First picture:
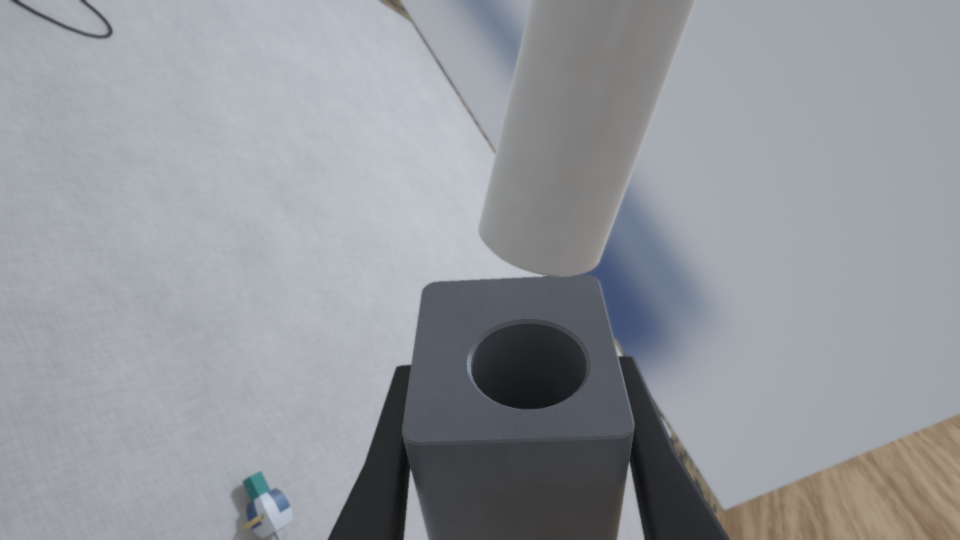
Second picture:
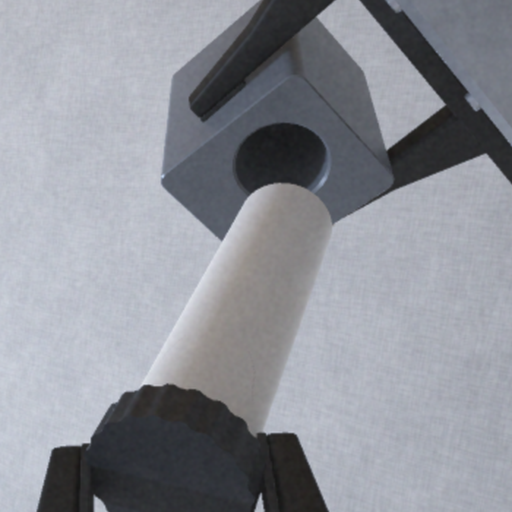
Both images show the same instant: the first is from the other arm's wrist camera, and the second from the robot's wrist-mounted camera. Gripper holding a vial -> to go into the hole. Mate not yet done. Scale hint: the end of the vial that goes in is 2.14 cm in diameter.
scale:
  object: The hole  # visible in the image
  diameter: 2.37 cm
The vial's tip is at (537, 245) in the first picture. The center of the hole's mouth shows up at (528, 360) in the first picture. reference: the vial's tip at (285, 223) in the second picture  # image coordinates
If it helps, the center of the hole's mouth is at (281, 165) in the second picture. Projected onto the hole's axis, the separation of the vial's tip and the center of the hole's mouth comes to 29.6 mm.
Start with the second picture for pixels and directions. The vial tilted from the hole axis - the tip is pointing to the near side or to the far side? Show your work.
Tip at (285, 223)
50 mm back along its center line: (231, 343)
If it were straight, that would be at (300, 379)
The difference has a component of 32.5 px to the near side
At about 3.86 px/mm, that's 32.5 / 3.86 = 8.4 mm
Its tail end leans asin(8.4 / 50) = 10° that way, so its tip points to the far side
Answer: Far side
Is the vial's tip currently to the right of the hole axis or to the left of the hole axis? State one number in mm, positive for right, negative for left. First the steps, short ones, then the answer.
Tip at (285, 223), hole at (281, 165)
Gap along the axis ≈ 29.6 mm
Pushed straight in, it lands at (279, 157)
Its miss has a component of 1.2 px left
Scale that way ≈ 3.96 px/mm
Offset = 1.2 / 3.96 = 0.3 mm
Answer: -0.3
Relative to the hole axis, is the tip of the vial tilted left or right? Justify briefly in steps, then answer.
Tip at (285, 223)
50 mm back along its center line: (231, 343)
If it were straight, that would be at (300, 379)
The difference has a component of 64.9 px left
At about 5.47 px/mm, that's 64.9 / 5.47 = 11.9 mm
Its tail end leans asin(11.9 / 50) = 14° that way, so its tip points right
Answer: Right
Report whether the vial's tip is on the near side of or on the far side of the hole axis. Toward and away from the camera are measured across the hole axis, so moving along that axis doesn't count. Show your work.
The second picture: tip at (285, 223), hole at (281, 165)
The first picture: tip at (537, 245), hole at (528, 360)
Let g be the gap along the axis, d the offset away from the second picture's camera, and s the offset to the right in the second picture
s ≈ -0.3 mm
In the second picture it looks 13.5 mm out along the axis: 0.52 g + 0.85 d = 13.5
In the first picture it looks 2.2 mm across the axis (right is positive): -0.85 d - 0.52 s = 2.2
Solving: g = 29.9 mm, d = -2.4 mm
Answer: Near side
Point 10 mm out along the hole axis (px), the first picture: (527, 324)
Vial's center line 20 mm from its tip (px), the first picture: (571, 134)
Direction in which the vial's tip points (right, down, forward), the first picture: [-0.21, 0.83, 0.51]
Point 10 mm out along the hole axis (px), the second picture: (283, 186)
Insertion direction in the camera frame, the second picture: [0.11, -0.64, 0.76]
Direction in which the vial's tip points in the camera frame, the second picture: [0.37, -0.51, 0.78]
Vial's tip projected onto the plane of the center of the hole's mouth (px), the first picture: (538, 364)
